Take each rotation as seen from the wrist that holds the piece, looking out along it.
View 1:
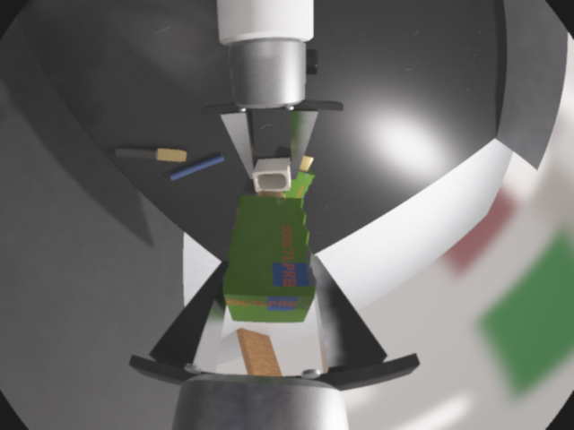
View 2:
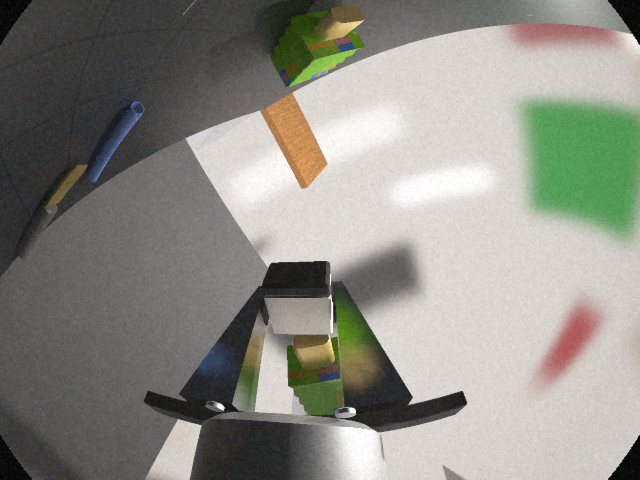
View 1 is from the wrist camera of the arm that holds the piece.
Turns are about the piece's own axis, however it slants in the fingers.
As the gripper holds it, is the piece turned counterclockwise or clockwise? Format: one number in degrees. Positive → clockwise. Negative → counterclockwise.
9
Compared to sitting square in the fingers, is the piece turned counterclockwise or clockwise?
Clockwise
